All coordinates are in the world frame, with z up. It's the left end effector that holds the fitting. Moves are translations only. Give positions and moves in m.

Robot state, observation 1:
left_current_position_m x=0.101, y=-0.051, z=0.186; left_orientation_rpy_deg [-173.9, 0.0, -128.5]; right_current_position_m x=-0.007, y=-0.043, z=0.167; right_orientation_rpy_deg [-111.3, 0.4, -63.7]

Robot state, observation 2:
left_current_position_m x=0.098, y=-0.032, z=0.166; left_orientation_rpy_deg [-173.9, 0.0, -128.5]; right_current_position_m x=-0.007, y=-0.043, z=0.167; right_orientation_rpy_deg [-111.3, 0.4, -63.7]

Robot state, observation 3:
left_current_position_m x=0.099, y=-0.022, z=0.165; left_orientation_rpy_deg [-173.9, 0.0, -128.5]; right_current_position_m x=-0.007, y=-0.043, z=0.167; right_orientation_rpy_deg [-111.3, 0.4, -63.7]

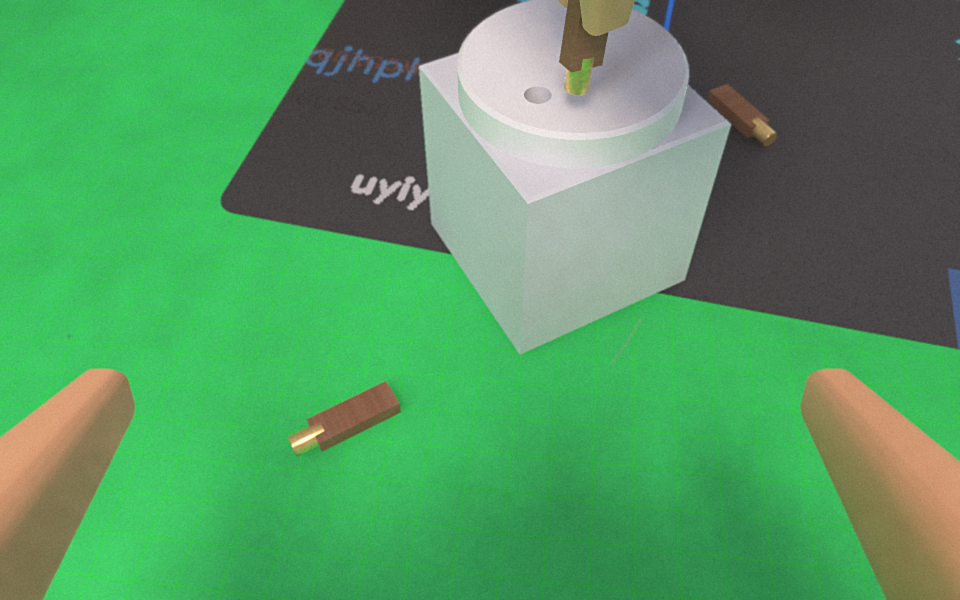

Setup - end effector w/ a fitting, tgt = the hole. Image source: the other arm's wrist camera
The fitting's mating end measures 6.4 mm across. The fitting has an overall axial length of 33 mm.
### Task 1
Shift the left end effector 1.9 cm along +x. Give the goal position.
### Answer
x=0.118, y=-0.022, z=0.165
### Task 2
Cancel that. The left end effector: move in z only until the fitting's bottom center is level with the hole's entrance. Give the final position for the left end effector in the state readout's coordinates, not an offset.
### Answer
x=0.099, y=-0.022, z=0.157
